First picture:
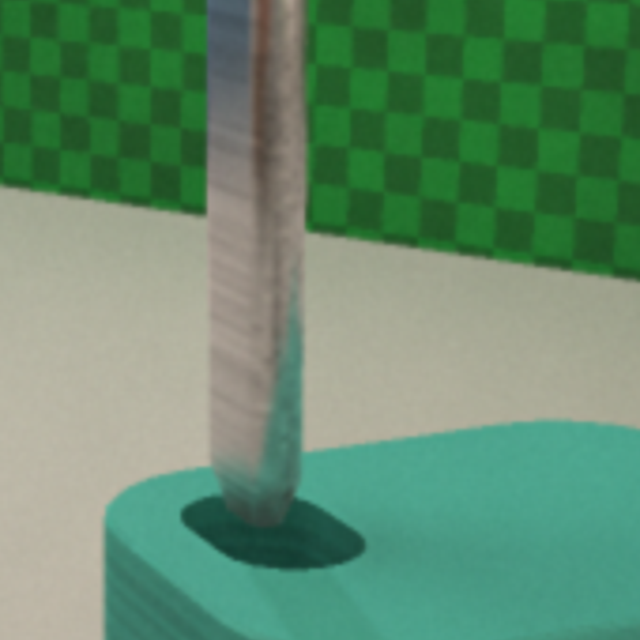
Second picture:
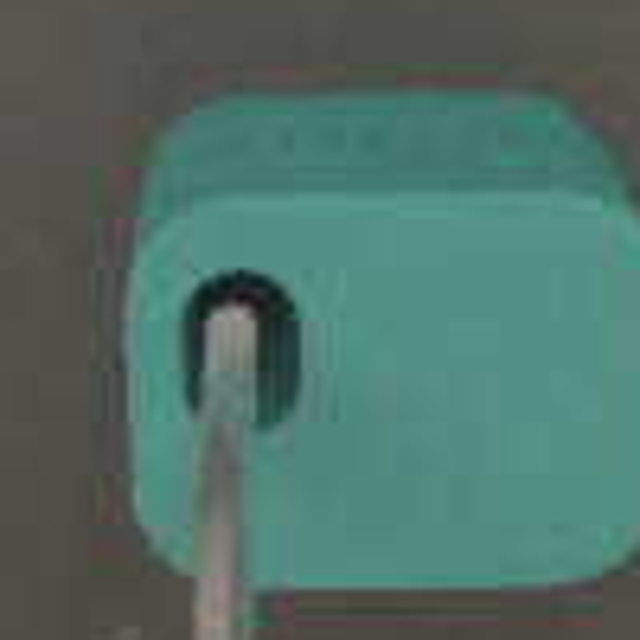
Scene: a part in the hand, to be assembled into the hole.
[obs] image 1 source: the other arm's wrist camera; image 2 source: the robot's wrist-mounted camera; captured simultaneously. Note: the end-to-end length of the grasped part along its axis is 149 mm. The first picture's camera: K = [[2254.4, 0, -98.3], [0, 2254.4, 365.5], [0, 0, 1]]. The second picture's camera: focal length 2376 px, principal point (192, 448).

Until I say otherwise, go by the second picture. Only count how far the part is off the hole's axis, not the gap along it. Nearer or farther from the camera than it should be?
nearer
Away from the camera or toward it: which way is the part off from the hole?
toward
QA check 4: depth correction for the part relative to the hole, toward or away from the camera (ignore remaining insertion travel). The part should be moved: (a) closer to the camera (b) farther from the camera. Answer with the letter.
b
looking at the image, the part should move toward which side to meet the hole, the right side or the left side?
the right side
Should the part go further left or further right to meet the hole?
right
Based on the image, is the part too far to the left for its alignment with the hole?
Yes
